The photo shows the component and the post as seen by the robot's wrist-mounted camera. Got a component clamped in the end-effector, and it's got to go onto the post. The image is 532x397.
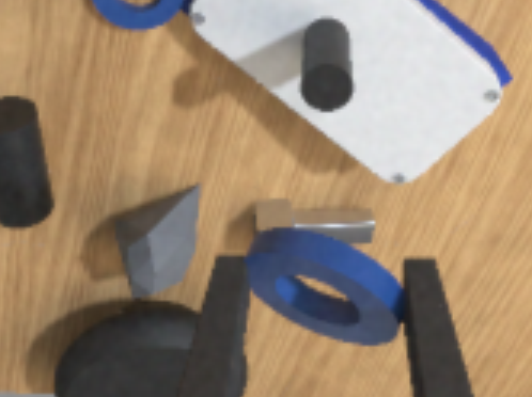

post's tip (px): (326, 88)
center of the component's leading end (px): (327, 275)
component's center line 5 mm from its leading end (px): (318, 298)
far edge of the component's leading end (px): (339, 312)
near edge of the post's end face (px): (326, 64)
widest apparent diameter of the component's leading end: 167 px
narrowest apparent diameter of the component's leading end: 68 px
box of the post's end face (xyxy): [300, 64, 353, 111]
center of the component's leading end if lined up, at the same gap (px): (327, 286)
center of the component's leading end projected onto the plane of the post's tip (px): (327, 80)

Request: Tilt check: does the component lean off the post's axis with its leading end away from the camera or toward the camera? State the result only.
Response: toward

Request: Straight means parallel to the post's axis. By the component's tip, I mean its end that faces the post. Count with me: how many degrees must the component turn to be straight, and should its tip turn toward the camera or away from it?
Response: 24 degrees, away from the camera.

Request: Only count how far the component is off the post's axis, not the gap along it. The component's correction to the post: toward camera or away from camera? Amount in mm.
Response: Away from camera, 2.7 mm.

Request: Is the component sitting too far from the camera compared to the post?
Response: No

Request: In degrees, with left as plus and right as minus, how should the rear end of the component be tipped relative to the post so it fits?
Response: -21°

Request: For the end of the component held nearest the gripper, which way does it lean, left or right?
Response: left
